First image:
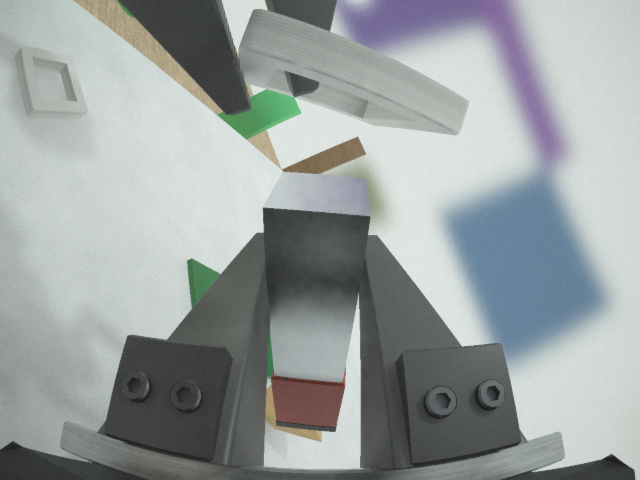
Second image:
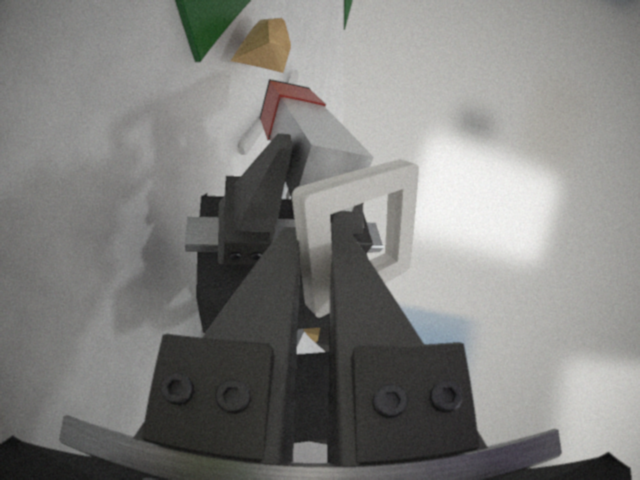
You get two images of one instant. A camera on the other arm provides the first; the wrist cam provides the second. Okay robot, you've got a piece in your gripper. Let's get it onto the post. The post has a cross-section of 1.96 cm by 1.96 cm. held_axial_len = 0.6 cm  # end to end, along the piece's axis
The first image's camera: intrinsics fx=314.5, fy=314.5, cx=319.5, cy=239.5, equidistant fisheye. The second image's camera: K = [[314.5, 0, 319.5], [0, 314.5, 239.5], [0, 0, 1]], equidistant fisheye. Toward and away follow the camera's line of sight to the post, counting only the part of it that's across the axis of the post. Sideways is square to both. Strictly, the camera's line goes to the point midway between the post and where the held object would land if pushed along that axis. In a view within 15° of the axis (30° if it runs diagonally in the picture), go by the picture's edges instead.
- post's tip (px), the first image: (320, 190)
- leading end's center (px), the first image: (330, 98)
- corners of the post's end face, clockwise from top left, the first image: (282, 171), (365, 178), (370, 216), (262, 207)
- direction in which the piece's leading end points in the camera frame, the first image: [-0.30, 0.91, 0.29]
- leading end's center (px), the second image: (355, 232)
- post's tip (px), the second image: (333, 180)
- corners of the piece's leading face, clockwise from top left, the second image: (290, 188), (403, 157), (397, 261), (305, 307)
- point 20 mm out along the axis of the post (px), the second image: (357, 221)
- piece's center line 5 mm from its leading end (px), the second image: (367, 240)
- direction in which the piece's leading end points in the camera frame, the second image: [-0.54, -0.41, 0.73]
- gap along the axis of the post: 19 mm
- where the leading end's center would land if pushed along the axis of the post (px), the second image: (332, 192)
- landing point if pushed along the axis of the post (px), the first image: (324, 198)
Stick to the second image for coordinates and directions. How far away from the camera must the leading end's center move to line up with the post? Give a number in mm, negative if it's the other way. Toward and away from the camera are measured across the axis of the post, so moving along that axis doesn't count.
-4
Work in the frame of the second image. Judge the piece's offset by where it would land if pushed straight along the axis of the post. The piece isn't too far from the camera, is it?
Yes, it is.
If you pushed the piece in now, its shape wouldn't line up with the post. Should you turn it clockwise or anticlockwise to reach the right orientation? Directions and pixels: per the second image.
Turn it clockwise.
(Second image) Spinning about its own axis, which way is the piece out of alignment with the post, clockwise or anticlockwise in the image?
It's out anticlockwise.
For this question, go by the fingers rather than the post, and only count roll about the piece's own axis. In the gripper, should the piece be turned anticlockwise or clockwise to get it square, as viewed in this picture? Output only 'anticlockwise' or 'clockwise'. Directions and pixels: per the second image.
clockwise
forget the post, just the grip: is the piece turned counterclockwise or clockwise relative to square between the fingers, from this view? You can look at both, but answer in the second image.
counterclockwise
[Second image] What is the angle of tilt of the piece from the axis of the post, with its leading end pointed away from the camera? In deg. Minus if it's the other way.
+1
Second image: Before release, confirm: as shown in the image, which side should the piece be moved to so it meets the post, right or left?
Right
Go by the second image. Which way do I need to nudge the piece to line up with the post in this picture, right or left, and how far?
Right, 2 mm
